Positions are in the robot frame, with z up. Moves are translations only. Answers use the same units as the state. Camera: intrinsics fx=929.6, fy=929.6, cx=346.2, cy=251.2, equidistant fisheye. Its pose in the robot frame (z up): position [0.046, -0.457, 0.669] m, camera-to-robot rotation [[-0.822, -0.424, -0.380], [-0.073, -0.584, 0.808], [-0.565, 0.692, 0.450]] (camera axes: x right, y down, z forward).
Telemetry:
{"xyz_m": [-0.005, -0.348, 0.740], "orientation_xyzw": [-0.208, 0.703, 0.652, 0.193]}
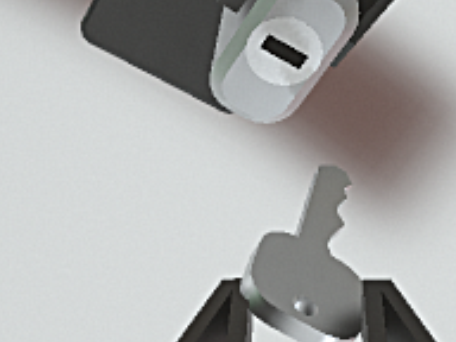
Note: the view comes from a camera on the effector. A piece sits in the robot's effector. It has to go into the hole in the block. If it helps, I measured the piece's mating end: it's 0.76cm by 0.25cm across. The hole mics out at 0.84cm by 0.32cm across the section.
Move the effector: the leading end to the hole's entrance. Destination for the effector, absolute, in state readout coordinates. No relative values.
[0.015, -0.341, 0.727]
